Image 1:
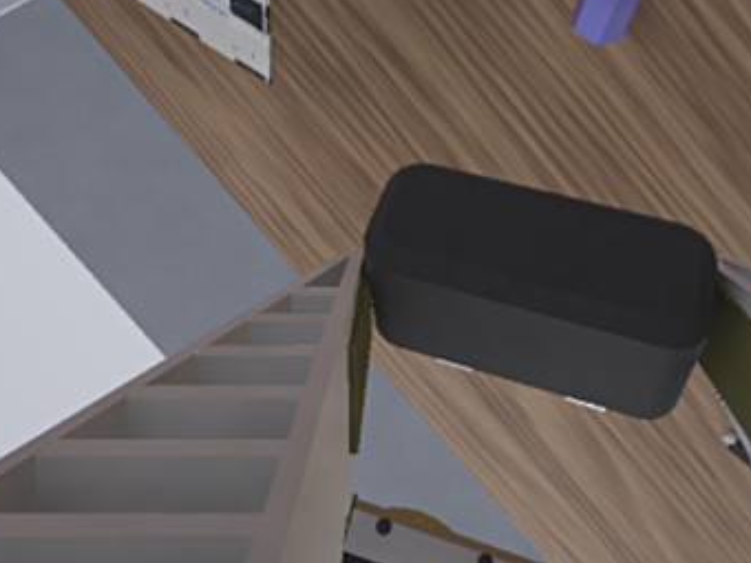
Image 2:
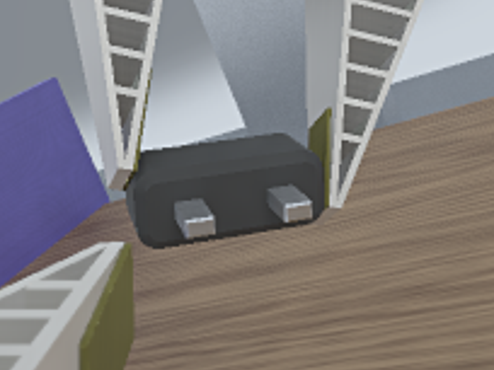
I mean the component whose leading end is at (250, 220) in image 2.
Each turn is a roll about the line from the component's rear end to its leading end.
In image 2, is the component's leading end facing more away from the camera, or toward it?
toward
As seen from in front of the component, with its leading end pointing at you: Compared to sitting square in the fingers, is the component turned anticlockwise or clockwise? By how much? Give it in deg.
anticlockwise, 18°
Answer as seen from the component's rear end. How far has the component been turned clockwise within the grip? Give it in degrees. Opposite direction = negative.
18
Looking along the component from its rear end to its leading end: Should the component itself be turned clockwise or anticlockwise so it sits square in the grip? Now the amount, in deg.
anticlockwise, 18°
